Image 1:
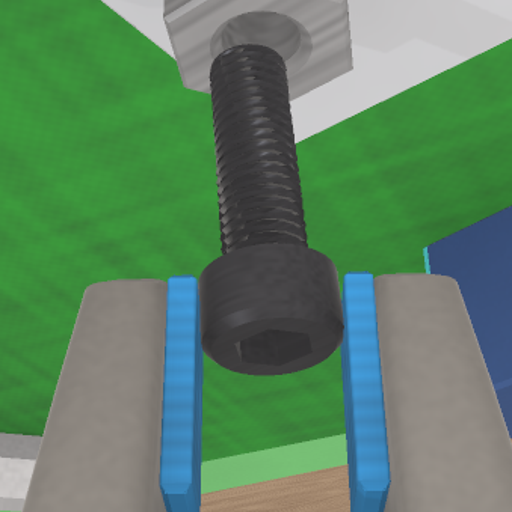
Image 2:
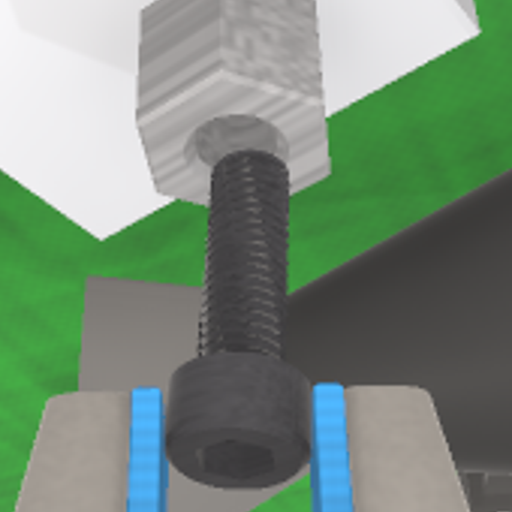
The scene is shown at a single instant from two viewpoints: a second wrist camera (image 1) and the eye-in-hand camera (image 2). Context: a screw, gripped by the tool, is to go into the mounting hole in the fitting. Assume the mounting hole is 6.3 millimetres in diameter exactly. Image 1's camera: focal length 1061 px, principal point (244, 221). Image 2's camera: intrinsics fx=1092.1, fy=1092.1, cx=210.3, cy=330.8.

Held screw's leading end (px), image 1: (247, 68)
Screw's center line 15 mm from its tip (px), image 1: (263, 232)
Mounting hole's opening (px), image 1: (261, 48)
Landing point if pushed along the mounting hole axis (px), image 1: (247, 47)
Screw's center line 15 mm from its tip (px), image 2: (242, 341)
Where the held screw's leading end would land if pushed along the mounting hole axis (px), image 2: (250, 153)
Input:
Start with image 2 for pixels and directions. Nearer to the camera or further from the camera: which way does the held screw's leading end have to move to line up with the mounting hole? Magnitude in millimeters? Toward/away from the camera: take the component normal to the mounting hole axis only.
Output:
Nearer, 0.1 mm
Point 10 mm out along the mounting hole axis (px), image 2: (238, 257)
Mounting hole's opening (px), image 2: (236, 152)
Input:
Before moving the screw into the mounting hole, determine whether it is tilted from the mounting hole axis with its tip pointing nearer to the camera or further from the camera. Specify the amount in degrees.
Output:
Further, 1 deg
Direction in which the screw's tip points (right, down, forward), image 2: [0.06, -0.82, 0.57]
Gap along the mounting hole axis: 2.2 mm
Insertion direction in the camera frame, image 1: [-0.01, -0.83, 0.56]
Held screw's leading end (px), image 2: (250, 175)
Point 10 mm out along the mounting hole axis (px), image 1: (263, 149)
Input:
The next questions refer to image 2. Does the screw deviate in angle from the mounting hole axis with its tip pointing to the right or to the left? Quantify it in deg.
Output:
Right, 4 deg
